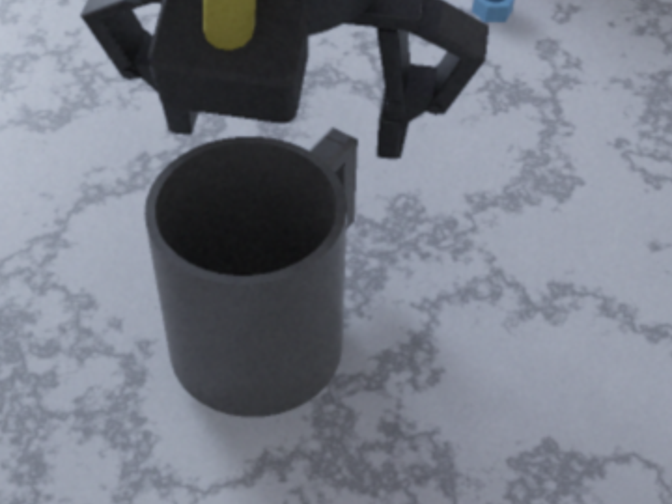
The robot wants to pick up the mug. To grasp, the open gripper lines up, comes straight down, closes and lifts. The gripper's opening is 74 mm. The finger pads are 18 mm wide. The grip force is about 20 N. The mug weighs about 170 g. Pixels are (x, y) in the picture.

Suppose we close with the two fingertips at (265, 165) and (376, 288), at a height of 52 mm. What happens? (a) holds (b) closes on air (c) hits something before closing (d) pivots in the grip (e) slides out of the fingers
a
